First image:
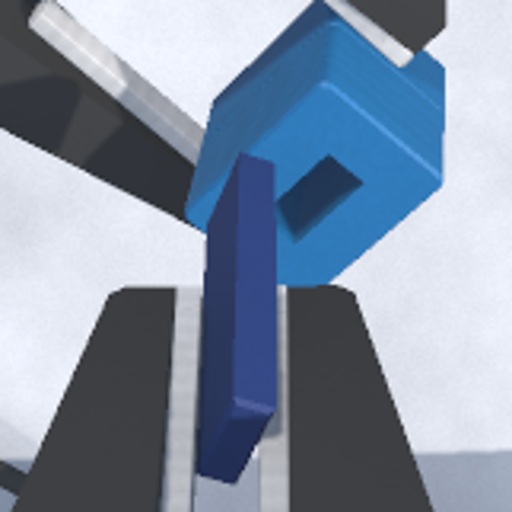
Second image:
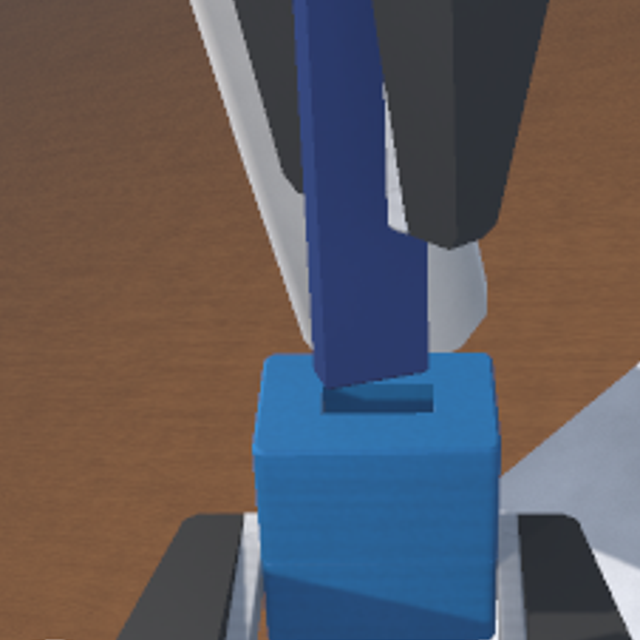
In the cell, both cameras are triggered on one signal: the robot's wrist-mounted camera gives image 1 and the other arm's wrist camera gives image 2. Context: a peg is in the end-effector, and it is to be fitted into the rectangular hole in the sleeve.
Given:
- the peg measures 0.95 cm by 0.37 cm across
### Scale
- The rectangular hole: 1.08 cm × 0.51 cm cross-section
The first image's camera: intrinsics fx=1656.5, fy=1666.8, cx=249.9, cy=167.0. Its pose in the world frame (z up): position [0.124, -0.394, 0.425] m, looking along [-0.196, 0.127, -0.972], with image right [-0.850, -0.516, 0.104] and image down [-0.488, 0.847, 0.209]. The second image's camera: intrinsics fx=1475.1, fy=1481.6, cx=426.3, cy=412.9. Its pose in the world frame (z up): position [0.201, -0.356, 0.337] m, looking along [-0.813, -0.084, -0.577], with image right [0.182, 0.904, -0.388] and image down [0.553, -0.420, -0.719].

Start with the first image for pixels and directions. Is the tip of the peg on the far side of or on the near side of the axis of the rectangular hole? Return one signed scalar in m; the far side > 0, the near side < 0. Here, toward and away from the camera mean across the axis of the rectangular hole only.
-0.0050
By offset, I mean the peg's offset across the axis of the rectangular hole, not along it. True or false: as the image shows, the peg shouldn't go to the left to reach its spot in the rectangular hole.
True
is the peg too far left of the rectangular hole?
yes
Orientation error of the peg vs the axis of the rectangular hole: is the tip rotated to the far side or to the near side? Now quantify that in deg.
Near side, 3 degrees
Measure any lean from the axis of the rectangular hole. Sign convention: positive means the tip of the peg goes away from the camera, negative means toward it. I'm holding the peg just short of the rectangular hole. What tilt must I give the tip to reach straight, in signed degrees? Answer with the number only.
3
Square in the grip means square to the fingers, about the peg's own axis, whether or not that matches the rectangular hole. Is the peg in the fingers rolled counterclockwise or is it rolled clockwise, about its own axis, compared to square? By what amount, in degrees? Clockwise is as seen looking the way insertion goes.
Clockwise, 22 degrees
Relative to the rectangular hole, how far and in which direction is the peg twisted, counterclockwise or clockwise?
It's twisted 20° counterclockwise.
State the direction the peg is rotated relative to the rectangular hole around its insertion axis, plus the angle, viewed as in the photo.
counterclockwise, 20°
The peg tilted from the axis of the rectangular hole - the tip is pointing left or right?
Left
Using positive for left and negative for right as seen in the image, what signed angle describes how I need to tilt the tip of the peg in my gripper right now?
-6°
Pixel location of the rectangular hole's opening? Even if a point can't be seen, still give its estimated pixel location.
(311, 199)
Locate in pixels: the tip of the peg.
(240, 191)
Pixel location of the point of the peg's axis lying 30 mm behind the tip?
(235, 405)
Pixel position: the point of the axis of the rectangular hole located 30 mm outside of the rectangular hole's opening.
(285, 383)
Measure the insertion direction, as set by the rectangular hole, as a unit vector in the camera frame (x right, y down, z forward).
[0.11, -0.53, 0.84]
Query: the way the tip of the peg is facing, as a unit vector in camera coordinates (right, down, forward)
[0.01, -0.58, 0.81]
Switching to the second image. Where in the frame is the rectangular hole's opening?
(377, 398)
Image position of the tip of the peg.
(371, 374)
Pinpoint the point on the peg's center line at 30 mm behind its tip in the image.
(359, 32)
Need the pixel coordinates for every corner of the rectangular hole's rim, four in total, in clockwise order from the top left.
(322, 384), (433, 383), (434, 412), (320, 414)
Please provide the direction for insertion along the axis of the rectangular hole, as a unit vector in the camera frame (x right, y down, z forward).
[0.00, 0.83, 0.56]
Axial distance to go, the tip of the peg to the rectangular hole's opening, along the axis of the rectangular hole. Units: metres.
0.0084 m
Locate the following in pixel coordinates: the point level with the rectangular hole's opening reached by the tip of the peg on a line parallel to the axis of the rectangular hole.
(373, 452)
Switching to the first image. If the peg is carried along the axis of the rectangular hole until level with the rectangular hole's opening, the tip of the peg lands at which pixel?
(249, 147)
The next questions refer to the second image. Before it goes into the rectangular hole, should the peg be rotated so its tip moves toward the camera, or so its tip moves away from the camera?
It should be rotated so its tip moves away from the camera.
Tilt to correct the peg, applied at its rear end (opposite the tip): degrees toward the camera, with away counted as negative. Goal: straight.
7°
